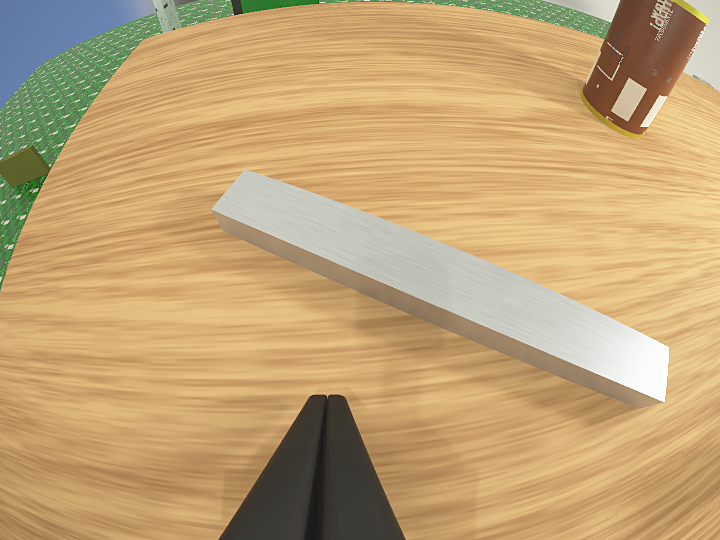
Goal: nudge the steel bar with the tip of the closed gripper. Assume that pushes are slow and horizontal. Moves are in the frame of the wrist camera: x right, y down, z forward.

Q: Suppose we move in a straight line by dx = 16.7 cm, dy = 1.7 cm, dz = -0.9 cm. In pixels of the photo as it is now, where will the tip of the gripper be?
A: [693, 396]

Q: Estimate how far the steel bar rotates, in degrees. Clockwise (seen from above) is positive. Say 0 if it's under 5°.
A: 0

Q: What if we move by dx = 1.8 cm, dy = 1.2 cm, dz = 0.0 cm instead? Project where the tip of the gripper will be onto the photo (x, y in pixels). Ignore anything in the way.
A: [381, 430]
